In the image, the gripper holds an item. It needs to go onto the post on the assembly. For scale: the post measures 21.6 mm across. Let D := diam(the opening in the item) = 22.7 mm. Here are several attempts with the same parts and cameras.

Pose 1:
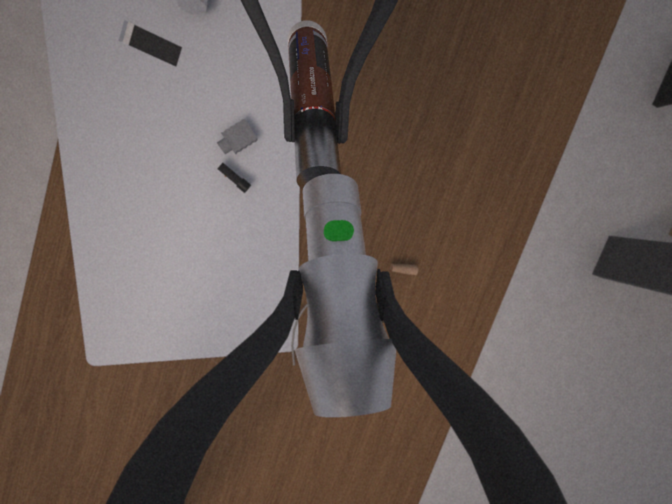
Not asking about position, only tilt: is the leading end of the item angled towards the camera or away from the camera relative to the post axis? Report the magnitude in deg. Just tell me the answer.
0 degrees

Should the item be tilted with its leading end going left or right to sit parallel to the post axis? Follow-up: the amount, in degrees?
0 degrees

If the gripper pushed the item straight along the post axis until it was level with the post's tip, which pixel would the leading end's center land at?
x=329, y=181

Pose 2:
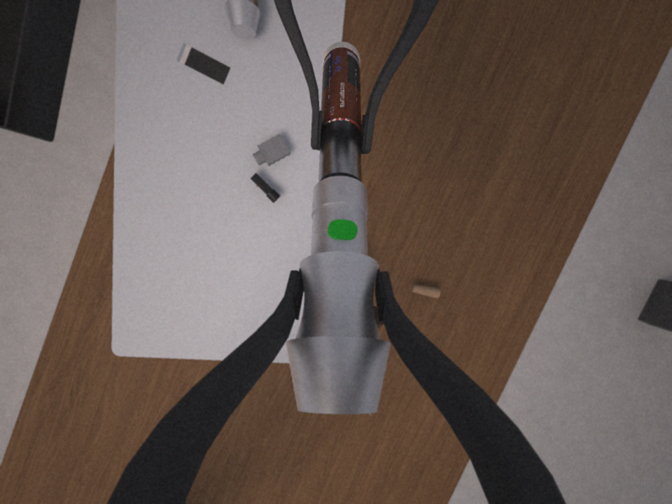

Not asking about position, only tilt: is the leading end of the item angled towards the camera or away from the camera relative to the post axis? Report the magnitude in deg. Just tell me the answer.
0 degrees

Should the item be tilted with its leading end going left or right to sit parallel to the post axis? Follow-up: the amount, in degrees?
0 degrees

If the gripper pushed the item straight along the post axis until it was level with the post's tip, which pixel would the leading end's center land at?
x=340, y=186

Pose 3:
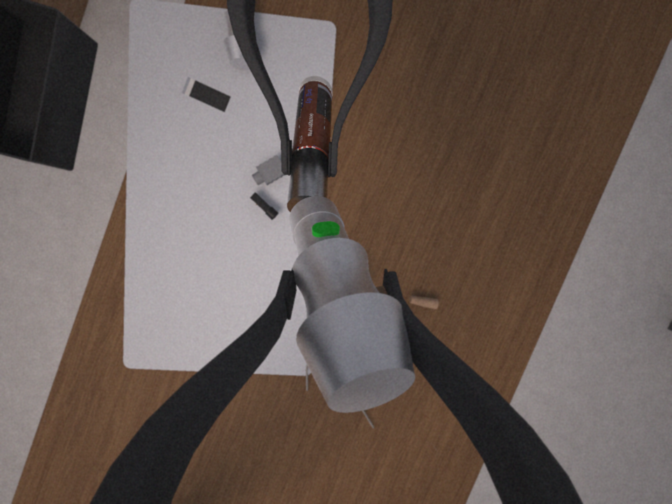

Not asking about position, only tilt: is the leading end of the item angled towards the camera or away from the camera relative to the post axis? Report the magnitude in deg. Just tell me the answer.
away, 22 degrees

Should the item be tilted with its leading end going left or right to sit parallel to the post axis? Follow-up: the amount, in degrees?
right, 13 degrees

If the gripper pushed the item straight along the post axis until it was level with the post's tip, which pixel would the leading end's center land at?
x=314, y=208

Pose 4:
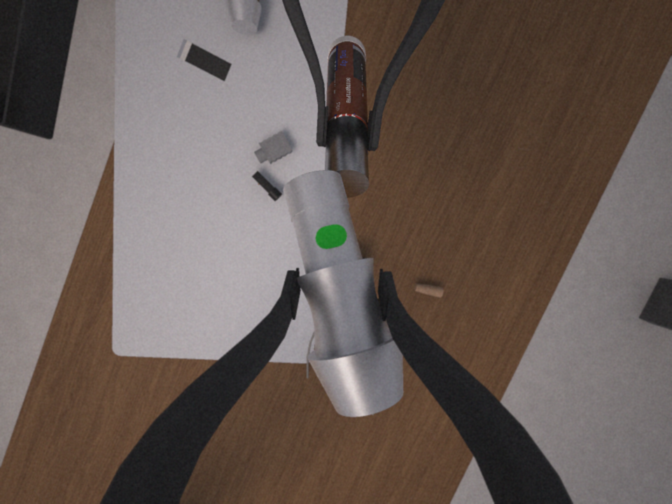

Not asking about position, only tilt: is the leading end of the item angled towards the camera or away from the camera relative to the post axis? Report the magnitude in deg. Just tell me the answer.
towards, 16 degrees

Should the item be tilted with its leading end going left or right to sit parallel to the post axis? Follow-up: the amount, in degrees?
right, 16 degrees

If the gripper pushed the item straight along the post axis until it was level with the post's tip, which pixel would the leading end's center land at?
x=313, y=172

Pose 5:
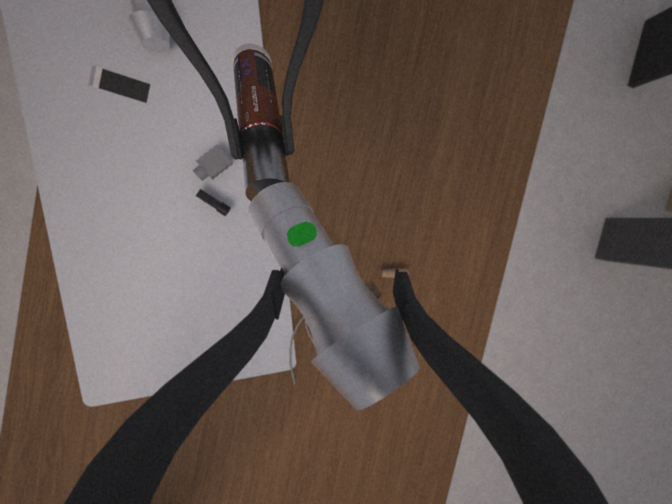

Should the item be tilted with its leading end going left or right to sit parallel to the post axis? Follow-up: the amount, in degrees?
right, 20 degrees

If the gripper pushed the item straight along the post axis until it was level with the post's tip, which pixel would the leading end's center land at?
x=273, y=191

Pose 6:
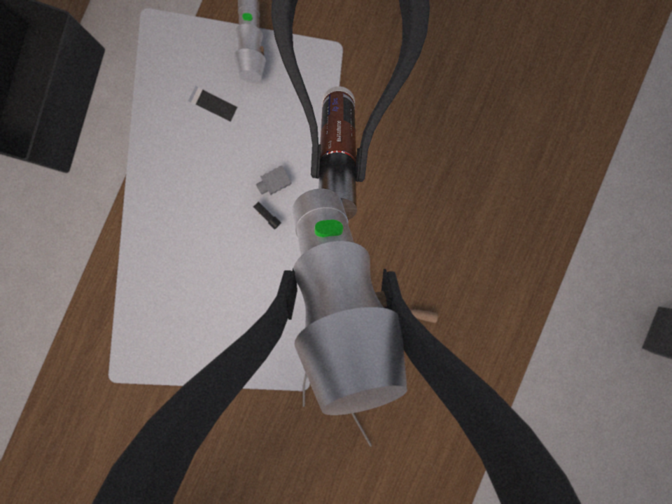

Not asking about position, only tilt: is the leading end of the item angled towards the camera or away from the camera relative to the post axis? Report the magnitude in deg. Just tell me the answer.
away, 10 degrees

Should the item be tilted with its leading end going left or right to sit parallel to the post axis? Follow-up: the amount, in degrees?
right, 12 degrees

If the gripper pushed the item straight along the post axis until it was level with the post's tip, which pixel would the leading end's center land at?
x=317, y=203

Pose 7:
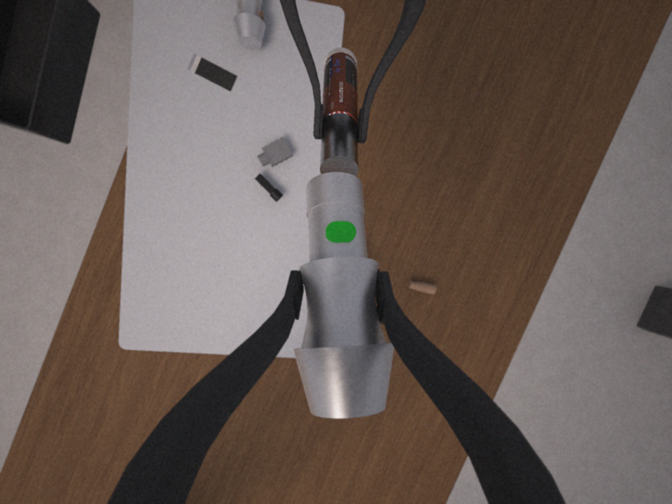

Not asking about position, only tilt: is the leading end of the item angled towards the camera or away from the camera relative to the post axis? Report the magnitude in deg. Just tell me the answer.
towards, 10 degrees

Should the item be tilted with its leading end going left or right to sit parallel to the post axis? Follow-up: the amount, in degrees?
right, 4 degrees

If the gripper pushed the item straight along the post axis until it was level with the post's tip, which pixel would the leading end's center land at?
x=334, y=147

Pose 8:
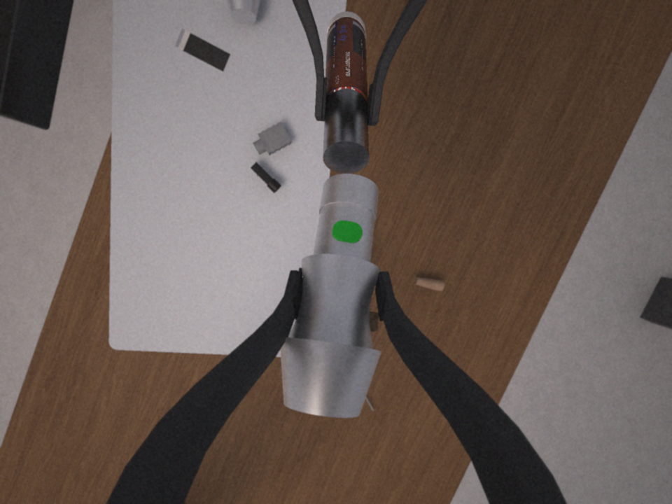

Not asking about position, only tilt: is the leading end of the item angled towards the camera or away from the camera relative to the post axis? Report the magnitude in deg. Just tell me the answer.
towards, 4 degrees

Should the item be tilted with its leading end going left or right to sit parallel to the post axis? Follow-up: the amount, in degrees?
left, 7 degrees

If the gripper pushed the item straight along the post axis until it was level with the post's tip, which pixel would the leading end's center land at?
x=350, y=171
